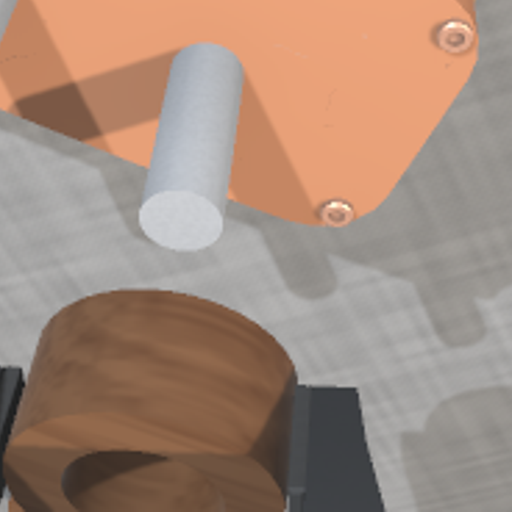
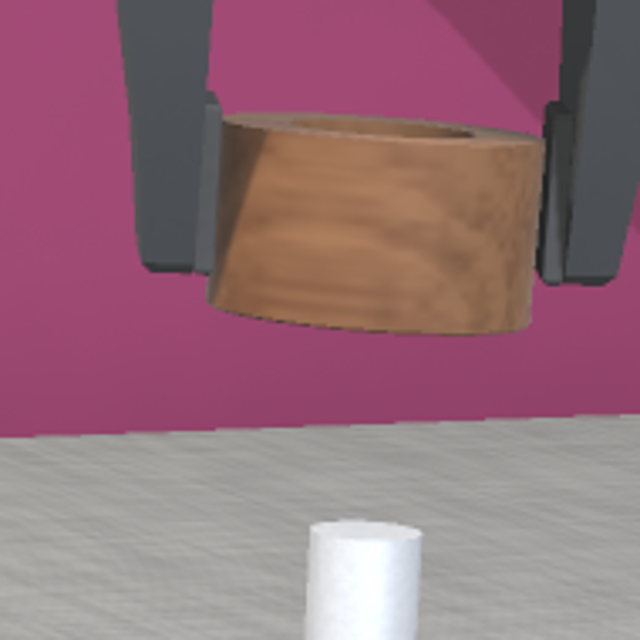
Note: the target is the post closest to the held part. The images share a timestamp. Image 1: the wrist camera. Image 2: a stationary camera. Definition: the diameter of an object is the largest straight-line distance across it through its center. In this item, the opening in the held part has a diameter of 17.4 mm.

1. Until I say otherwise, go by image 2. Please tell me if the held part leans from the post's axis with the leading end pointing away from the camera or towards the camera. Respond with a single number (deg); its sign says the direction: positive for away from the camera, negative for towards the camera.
-1
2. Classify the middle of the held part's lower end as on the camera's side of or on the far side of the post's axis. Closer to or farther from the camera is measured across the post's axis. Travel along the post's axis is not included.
far side
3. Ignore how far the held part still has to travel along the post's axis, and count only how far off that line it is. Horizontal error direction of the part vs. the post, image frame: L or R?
L
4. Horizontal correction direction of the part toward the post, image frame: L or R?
R
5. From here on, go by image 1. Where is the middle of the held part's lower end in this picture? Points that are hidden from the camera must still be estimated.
(166, 374)
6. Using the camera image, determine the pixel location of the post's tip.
(180, 221)
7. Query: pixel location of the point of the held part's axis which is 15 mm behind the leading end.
(145, 479)
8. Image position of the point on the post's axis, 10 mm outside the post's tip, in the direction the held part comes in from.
(170, 279)
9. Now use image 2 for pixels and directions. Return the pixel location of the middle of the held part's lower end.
(366, 314)
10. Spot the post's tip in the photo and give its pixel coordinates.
(366, 530)
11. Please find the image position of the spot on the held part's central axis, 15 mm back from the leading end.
(380, 153)
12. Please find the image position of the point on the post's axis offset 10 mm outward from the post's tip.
(371, 424)
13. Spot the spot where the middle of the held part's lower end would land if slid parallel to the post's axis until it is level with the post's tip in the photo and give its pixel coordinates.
(355, 518)
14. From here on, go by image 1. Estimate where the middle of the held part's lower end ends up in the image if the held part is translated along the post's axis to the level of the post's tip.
(186, 257)
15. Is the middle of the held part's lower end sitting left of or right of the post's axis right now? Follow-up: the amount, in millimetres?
right, 1.4 mm
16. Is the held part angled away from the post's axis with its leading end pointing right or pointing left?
right
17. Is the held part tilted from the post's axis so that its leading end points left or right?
right
